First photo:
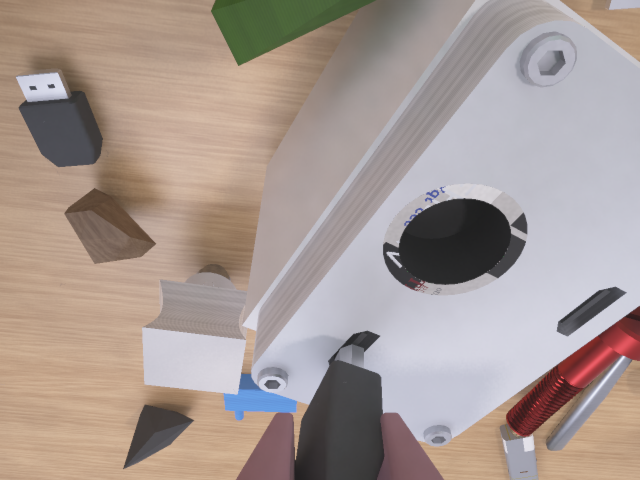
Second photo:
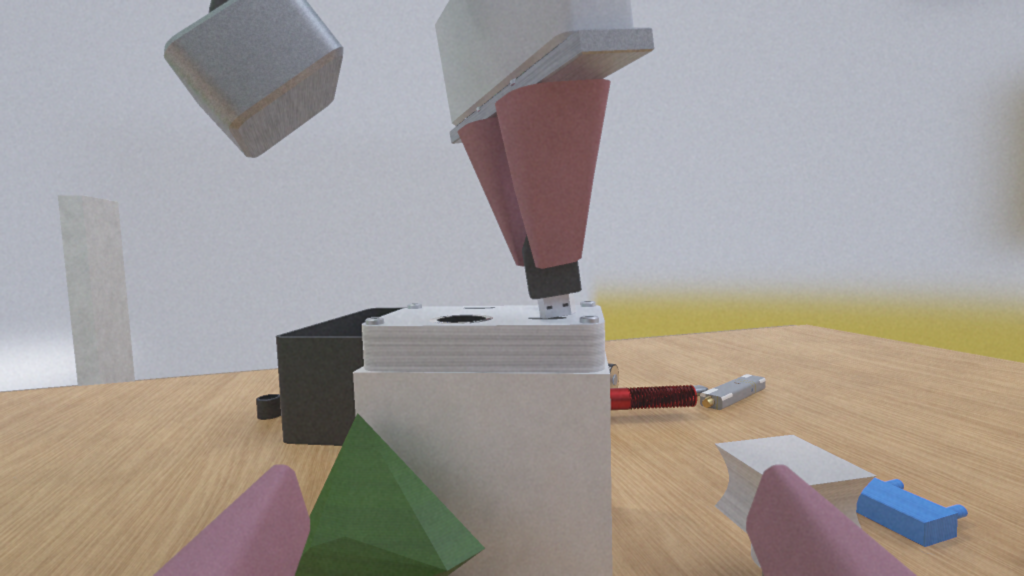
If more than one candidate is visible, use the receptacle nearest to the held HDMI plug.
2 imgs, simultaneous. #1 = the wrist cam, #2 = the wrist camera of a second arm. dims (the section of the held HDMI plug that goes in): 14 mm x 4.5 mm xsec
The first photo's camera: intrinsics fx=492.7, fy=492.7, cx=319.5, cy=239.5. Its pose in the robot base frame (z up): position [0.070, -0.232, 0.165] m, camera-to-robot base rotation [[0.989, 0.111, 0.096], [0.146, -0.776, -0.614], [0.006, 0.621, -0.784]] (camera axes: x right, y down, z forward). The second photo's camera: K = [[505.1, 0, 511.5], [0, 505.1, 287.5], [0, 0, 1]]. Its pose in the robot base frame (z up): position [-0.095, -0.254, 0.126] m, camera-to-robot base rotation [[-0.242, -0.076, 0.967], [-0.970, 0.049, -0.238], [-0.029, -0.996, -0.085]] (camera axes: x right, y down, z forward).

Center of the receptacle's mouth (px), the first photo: (350, 351)
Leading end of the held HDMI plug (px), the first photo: (341, 367)
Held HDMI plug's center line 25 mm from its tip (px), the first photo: (336, 468)
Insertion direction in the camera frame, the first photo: [-0.01, -0.62, 0.78]
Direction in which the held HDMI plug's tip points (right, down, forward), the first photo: [0.08, -0.47, 0.88]
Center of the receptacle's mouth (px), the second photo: (547, 318)
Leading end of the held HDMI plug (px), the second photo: (558, 315)
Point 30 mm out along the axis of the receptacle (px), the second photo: (545, 240)
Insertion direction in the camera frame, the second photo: [0.03, 1.00, 0.09]
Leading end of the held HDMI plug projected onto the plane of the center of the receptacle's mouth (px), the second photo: (558, 318)
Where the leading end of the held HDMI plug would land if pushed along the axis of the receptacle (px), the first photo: (341, 363)

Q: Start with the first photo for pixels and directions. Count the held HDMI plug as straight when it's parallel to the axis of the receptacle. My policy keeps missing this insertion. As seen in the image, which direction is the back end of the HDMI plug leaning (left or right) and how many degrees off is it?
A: Left, 4 degrees

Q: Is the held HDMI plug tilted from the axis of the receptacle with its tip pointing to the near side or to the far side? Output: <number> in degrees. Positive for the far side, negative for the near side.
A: +10

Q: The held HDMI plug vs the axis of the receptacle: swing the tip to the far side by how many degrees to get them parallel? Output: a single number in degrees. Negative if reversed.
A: -10

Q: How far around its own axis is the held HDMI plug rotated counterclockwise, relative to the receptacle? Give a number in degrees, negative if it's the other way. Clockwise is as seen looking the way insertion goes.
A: +10

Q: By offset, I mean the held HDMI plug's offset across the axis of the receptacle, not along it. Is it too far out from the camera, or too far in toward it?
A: Too far out from the camera, 3.8 mm.

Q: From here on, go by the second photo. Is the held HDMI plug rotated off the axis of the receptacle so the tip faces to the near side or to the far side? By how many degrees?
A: Far side, 9°
